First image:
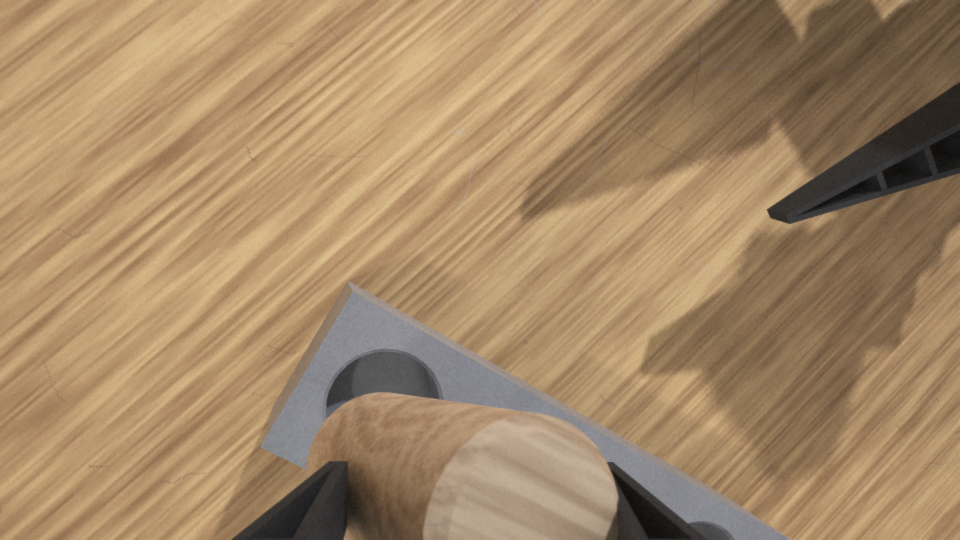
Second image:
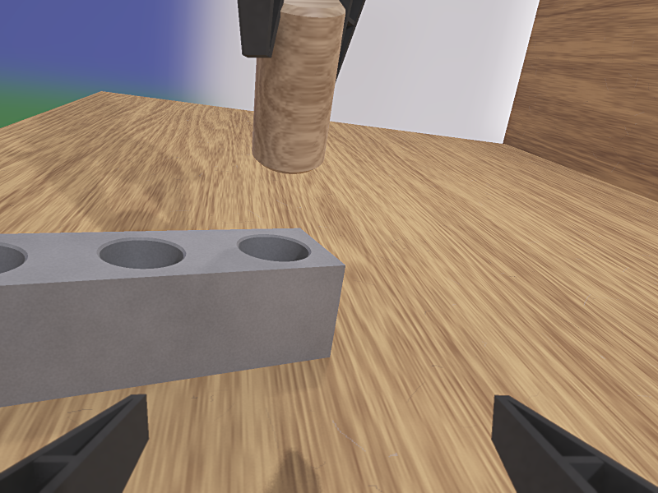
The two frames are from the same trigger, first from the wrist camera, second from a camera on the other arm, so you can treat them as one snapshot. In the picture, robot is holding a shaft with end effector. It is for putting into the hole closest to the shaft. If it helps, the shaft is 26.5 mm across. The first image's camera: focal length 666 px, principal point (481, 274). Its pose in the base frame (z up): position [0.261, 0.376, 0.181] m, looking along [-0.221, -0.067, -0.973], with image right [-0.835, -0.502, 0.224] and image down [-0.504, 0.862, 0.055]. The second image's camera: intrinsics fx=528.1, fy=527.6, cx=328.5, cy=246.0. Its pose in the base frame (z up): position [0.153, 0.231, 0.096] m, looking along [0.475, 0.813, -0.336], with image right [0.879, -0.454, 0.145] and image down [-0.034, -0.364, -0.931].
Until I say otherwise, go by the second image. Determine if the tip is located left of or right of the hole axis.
Right
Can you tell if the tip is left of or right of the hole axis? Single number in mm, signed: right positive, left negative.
1.1
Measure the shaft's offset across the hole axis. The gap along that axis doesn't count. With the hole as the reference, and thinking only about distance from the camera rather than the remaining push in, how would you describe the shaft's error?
Further from the camera than the target
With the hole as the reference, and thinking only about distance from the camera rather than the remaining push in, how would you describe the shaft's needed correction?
Closer to the camera
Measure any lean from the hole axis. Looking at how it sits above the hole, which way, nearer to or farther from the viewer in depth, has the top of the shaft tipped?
Toward the viewer
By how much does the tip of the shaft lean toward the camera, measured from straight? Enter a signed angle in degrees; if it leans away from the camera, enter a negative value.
-18°
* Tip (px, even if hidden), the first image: (375, 464)
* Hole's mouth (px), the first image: (384, 408)
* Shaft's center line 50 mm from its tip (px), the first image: (514, 525)
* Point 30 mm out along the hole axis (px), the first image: (397, 448)
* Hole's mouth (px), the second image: (274, 247)
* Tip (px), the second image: (287, 158)
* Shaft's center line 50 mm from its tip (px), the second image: (301, 15)
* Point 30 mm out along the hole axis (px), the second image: (283, 169)
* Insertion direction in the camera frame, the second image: [-0.15, 0.93, 0.34]
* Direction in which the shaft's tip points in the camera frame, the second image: [-0.13, 0.78, 0.61]
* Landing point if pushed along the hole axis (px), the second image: (277, 243)
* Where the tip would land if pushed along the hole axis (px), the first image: (365, 416)
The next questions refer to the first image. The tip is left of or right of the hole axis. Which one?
Left
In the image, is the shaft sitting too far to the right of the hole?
No
